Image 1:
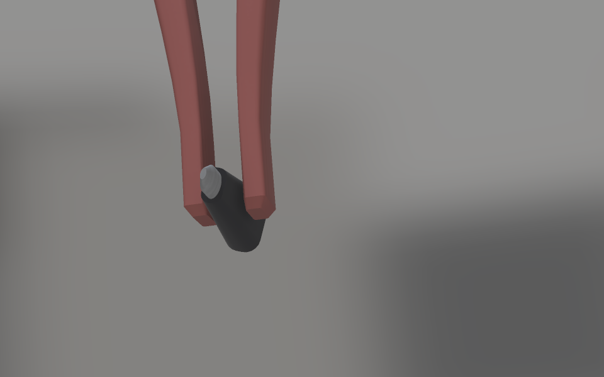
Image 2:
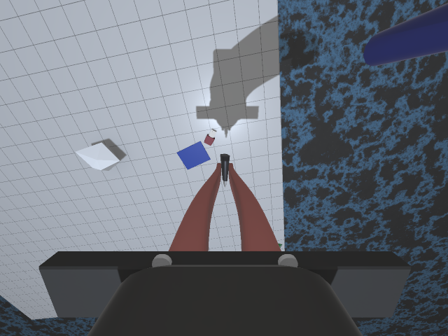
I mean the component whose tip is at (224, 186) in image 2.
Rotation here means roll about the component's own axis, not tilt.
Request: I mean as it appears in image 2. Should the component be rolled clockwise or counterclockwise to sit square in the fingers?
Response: clockwise
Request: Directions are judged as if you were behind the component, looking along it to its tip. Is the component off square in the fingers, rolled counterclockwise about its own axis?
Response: yes
